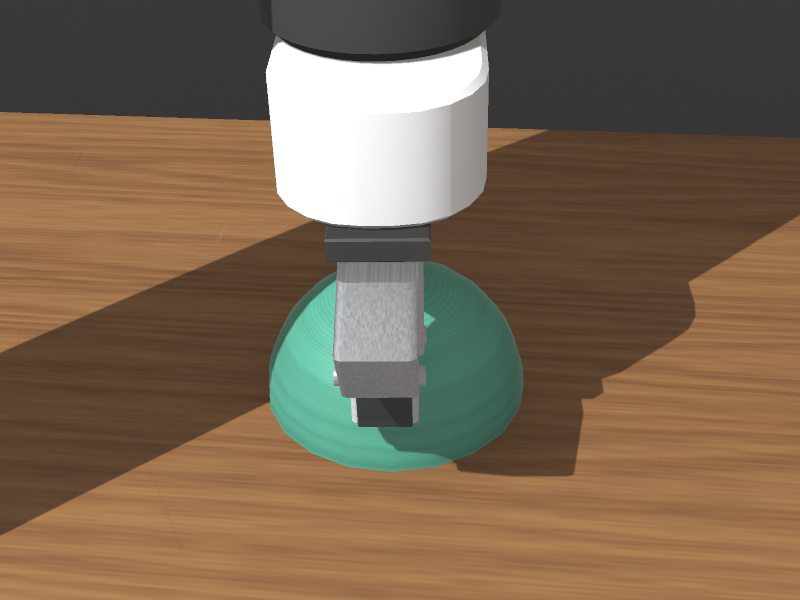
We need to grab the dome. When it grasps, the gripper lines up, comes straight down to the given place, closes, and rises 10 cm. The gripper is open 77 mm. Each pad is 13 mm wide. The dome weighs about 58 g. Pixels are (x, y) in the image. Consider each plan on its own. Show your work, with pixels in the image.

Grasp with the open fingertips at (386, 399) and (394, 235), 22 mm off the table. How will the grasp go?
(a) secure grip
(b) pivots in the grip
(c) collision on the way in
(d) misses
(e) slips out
Way in: clear.
The fingers overlap it by 14 mm from their tips.
They meet a corner or a slope.
That's too steep for friction to hold.
Answer: e

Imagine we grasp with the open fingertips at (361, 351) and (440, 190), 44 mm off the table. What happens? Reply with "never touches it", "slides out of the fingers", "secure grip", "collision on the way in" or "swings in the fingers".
Way in: clear.
Between the pads: nothing. They close 8 mm short of it.
Answer: never touches it
